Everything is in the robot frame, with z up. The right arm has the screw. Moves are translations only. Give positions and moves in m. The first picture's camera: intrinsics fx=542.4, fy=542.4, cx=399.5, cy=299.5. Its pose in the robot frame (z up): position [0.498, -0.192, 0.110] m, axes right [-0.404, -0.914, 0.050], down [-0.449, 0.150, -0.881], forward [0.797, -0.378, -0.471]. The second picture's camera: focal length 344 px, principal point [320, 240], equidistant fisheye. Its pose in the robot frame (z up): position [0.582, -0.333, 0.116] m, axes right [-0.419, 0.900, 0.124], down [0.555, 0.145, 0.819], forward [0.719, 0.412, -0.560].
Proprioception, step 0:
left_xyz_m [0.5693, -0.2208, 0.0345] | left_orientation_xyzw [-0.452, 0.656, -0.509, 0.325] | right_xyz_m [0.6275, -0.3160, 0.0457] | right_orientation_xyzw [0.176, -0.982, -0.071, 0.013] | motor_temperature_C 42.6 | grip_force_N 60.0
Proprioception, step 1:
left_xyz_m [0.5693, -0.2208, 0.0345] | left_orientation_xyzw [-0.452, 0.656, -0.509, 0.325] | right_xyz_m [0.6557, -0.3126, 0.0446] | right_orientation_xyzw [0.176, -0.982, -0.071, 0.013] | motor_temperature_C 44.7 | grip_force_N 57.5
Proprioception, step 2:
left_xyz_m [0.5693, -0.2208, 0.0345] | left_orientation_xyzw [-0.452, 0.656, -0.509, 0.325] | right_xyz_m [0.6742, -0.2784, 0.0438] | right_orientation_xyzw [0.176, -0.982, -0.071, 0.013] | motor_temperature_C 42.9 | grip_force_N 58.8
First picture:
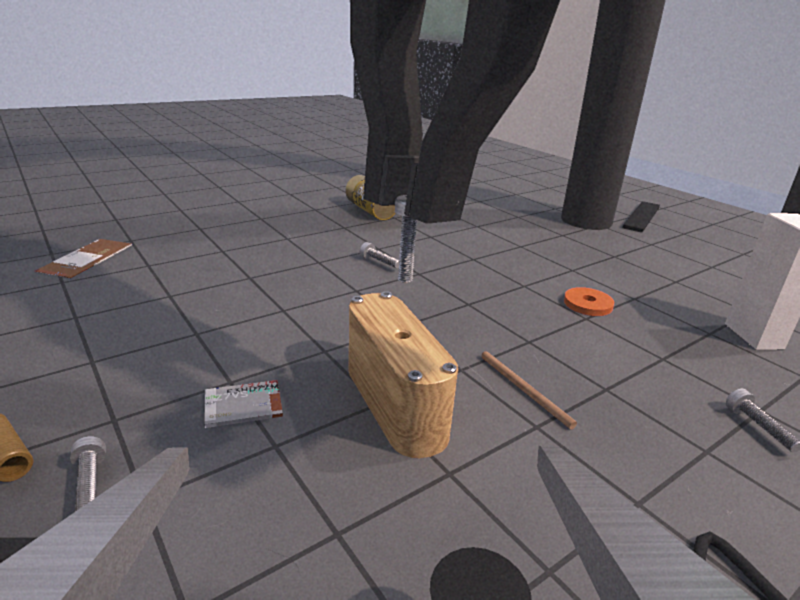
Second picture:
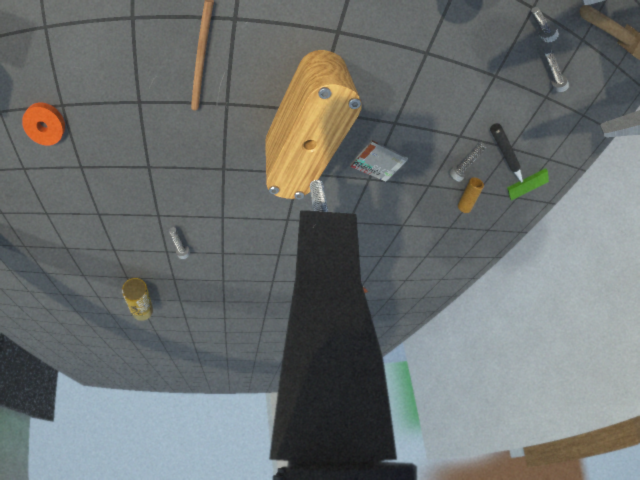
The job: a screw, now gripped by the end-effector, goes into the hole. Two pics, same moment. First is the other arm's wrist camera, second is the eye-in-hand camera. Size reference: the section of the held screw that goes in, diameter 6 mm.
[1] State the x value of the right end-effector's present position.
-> 0.6742 m

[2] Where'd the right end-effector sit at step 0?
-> [0.6275, -0.3160, 0.0457]

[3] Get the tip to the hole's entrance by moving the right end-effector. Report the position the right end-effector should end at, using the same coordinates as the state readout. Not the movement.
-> [0.6741, -0.2784, 0.0183]
